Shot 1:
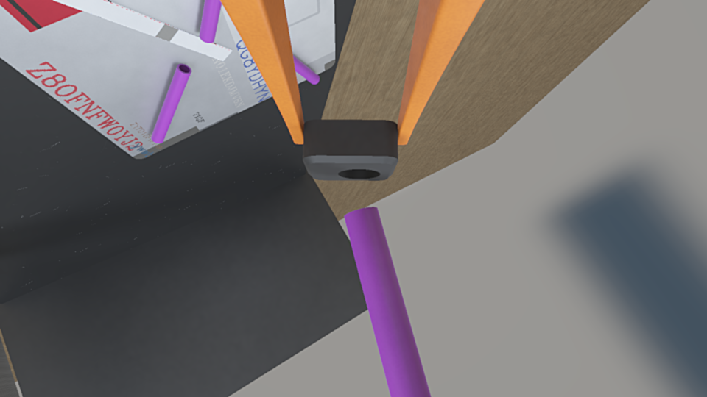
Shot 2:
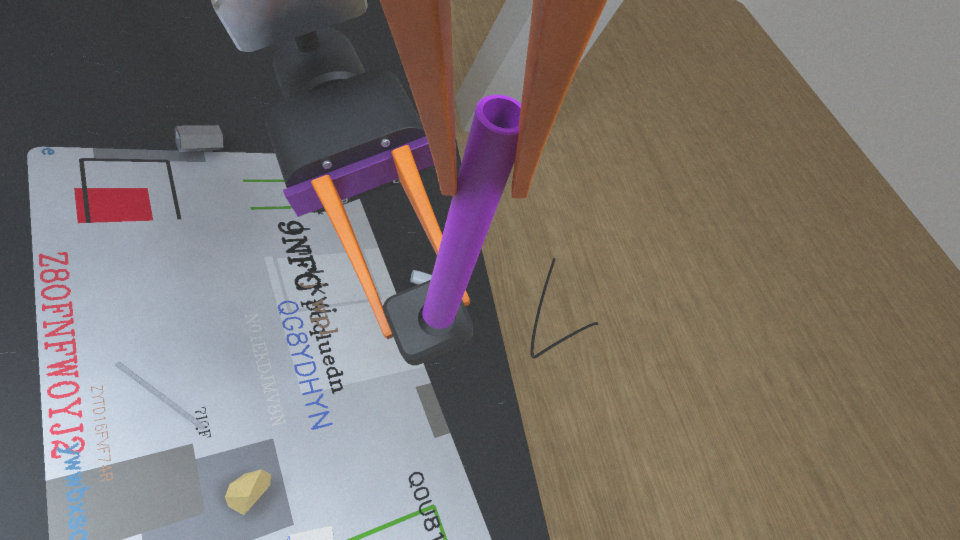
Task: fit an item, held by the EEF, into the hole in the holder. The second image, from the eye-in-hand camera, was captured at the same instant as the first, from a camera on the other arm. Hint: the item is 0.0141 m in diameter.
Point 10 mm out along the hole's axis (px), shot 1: [359, 198]
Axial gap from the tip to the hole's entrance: 15.4 mm
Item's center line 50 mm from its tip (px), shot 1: [395, 338]
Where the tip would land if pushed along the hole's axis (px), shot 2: [440, 322]
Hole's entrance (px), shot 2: [436, 317]
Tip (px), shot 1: [360, 212]
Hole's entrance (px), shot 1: [359, 174]
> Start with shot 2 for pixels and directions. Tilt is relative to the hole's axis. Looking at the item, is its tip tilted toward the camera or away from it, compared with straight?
toward
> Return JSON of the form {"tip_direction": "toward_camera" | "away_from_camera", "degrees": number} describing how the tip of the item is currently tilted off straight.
{"tip_direction": "toward_camera", "degrees": 8}
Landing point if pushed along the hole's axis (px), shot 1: [360, 176]
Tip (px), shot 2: [438, 313]
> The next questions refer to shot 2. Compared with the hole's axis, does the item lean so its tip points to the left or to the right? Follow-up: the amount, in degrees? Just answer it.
Left, 14°
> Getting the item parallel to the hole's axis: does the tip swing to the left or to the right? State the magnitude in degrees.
Right, 14°
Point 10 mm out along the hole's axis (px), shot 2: [435, 311]
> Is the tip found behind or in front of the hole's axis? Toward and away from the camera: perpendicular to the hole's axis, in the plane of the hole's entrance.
In front
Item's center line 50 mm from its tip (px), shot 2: [458, 252]
